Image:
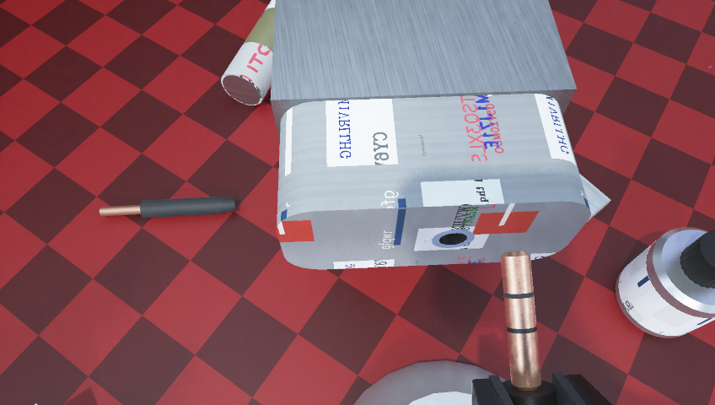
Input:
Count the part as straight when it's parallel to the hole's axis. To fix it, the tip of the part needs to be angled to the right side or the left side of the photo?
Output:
It needs to be angled to the left side.

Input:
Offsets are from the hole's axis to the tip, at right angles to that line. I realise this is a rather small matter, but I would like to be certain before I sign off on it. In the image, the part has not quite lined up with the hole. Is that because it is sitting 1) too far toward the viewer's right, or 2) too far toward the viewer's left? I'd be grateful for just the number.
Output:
1

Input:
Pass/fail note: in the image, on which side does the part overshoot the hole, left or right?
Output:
Right

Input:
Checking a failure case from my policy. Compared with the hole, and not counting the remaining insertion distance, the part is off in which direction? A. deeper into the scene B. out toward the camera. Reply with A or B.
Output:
B

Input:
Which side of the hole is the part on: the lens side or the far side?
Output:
the lens side

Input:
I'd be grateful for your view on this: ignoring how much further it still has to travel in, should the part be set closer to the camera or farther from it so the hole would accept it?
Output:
farther

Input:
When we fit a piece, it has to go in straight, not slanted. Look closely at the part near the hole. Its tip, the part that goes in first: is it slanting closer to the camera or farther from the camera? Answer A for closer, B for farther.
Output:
A

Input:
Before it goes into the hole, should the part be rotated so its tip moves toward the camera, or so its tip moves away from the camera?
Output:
It should be rotated so its tip moves away from the camera.

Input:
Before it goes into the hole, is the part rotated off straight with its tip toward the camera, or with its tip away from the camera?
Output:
It's rotated with its tip toward the camera.
